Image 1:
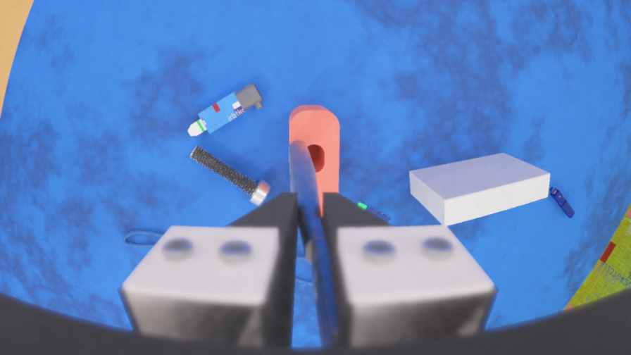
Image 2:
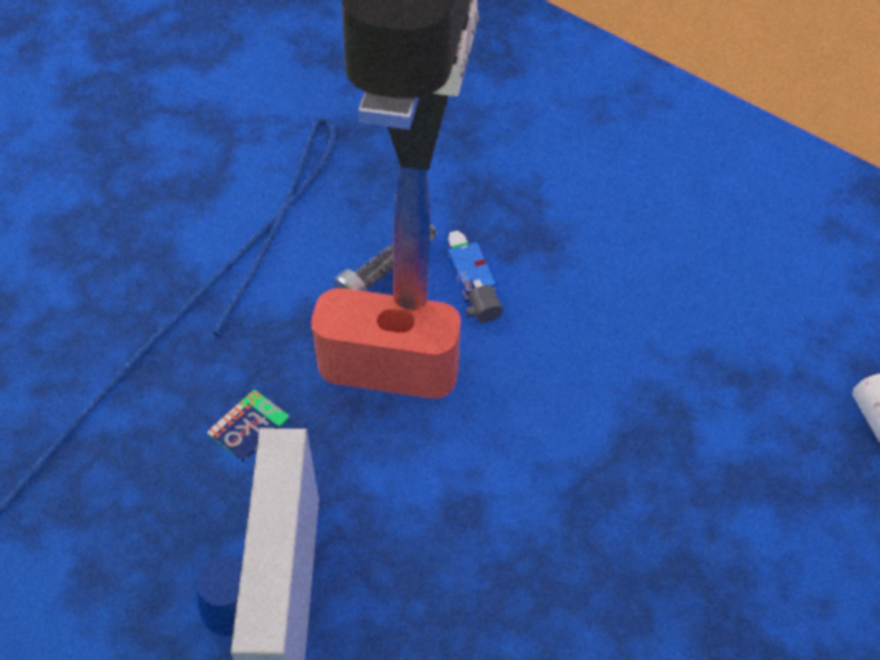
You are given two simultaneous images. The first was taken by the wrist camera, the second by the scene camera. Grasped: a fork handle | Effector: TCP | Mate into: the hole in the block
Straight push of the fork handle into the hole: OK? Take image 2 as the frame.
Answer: No. Shift the fork handle 7.2 mm left and 8.7 mm to the near side. Then guide it straight in.
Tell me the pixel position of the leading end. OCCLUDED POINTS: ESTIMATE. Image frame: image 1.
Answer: (298, 151)
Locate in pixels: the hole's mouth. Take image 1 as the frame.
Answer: (314, 158)
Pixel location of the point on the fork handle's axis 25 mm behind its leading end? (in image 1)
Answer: (299, 161)
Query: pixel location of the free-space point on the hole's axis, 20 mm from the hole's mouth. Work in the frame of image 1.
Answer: (317, 167)
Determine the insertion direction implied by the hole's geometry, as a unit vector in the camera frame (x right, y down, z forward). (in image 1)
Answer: [-0.09, -0.30, 0.95]
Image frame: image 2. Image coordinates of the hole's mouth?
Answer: (395, 320)
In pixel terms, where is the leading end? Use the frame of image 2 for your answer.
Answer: (410, 303)
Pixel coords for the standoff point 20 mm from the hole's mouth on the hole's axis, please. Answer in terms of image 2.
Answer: (394, 295)
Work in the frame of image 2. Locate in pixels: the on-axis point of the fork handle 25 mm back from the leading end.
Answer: (410, 270)
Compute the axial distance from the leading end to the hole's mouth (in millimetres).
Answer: 1.7 mm
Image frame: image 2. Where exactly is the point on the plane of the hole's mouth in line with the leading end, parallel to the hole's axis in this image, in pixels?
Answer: (410, 306)
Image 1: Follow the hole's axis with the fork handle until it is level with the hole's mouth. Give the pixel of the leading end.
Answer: (297, 151)
